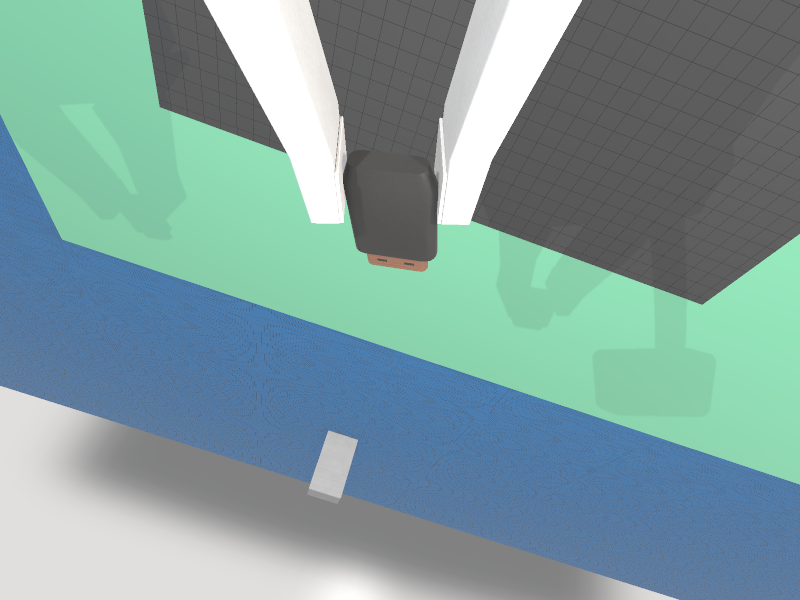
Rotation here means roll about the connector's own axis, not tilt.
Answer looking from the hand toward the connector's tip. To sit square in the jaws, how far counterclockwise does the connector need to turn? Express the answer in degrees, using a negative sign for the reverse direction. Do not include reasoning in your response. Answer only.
13
